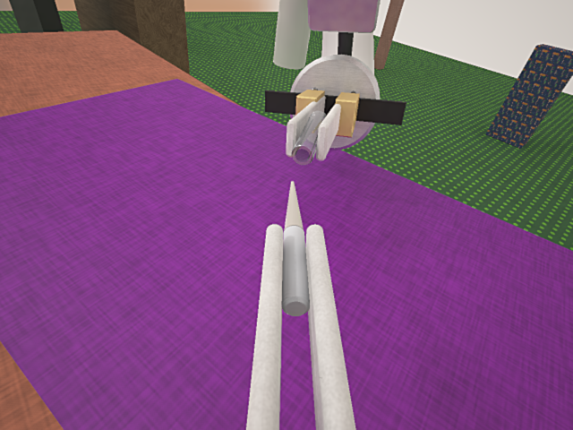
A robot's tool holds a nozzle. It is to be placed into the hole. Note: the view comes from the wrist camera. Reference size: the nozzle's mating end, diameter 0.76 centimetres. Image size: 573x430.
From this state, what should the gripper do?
Tilt the nozzle's rear end 10.8° left and 11.7° farther from the camera, pivoting on its tip. Move the nozzle 1 mm left and 2 mm closer to the camera. Then guide it straight in.
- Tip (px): (292, 182)
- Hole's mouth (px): (302, 155)
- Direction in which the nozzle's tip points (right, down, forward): [0.00, -0.53, 0.85]
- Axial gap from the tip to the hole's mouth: 24 mm
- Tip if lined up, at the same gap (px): (291, 178)
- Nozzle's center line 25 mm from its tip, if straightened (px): (279, 213)
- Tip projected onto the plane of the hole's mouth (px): (302, 159)
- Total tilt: 15.9°
